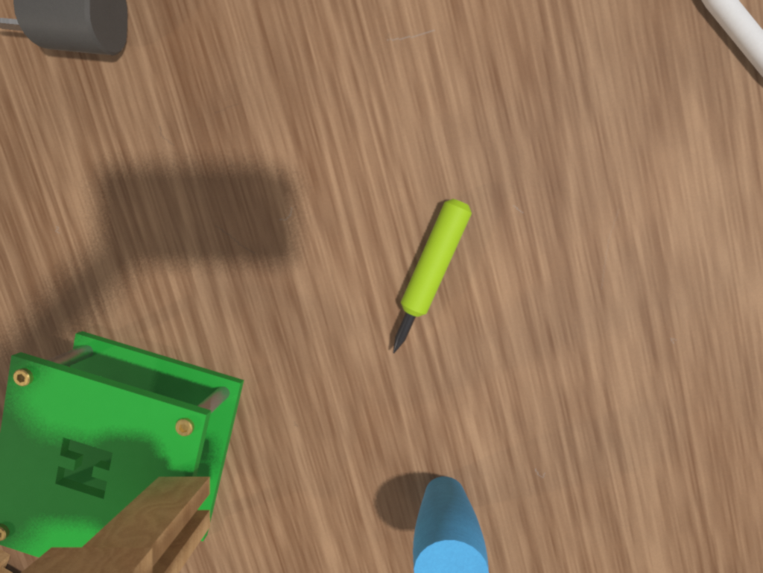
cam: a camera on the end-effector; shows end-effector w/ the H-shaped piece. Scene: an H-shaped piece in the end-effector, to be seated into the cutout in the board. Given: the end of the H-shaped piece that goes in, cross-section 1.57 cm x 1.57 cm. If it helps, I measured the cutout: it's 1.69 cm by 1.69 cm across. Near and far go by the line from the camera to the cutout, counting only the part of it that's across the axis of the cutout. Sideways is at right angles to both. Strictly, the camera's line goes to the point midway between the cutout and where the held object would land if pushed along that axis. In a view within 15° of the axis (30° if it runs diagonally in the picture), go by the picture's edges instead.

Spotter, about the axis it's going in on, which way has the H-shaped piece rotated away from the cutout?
Counterclockwise

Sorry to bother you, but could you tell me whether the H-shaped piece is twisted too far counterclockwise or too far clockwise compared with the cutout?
Counterclockwise

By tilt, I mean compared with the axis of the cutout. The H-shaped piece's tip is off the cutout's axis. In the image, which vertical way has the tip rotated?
Down

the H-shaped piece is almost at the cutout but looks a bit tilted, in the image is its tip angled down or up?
its tip is angled down.

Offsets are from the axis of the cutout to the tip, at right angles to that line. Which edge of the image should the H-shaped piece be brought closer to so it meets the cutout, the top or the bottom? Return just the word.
top

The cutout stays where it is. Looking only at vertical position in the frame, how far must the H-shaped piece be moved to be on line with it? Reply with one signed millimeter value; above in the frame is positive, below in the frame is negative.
+29.4 mm

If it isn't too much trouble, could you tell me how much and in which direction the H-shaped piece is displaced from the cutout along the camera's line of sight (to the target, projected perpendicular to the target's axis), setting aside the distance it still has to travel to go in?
20.7 mm toward the camera

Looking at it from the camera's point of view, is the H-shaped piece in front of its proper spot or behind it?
front

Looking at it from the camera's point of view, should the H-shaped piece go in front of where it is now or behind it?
behind

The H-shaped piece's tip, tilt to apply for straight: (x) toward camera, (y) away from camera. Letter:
x

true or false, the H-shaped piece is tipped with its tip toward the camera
false

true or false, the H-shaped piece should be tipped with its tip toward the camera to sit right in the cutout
true
